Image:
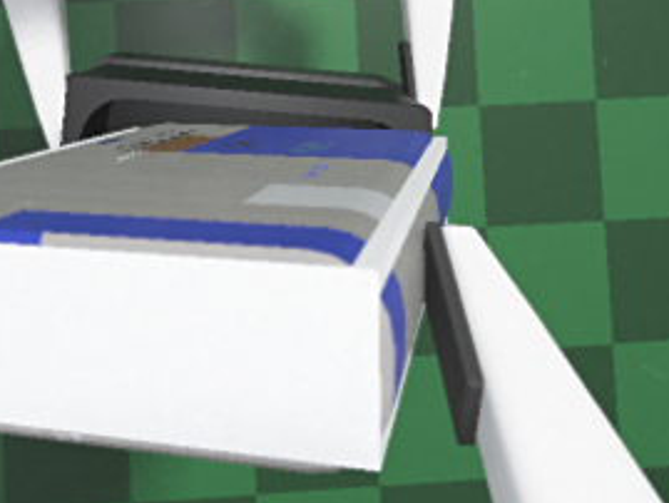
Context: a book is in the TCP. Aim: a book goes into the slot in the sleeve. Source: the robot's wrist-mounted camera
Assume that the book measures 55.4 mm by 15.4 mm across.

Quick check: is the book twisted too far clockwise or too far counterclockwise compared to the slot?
counterclockwise

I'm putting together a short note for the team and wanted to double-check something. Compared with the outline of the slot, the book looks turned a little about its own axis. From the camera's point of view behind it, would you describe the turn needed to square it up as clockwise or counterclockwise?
Clockwise

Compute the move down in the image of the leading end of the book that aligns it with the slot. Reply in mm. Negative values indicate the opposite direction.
0

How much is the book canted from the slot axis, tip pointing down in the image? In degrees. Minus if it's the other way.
+1

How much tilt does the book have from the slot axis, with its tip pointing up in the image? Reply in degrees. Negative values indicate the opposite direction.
-1

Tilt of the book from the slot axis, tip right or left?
Right
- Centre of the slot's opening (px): (243, 163)
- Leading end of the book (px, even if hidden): (286, 172)
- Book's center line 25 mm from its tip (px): (247, 197)
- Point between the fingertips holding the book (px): (119, 250)
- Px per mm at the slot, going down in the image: 5.7

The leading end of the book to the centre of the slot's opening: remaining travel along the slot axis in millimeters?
Can't tell exactly when looking along the axis: roughly 1 to 19 mm. A side view would settle it.
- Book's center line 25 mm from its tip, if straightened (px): (293, 203)
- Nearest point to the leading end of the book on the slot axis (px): (243, 170)
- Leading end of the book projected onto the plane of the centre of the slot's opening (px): (284, 165)
